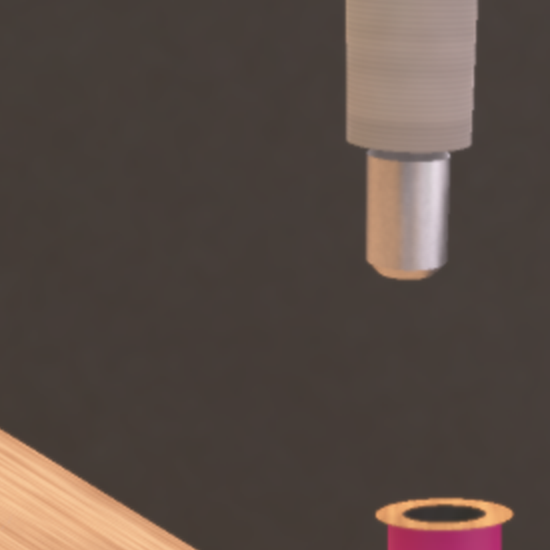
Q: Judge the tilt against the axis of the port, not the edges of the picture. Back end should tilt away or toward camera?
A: away
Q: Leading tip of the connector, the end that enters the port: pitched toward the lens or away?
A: Away
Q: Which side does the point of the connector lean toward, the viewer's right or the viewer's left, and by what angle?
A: The viewer's left, 2°
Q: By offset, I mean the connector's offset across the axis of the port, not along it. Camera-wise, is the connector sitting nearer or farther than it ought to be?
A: farther
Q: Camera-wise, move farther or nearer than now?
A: Nearer
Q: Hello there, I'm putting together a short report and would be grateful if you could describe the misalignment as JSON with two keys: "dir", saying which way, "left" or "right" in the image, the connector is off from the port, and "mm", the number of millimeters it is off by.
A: {"dir": "left", "mm": 4.0}
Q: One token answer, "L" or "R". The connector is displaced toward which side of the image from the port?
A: L
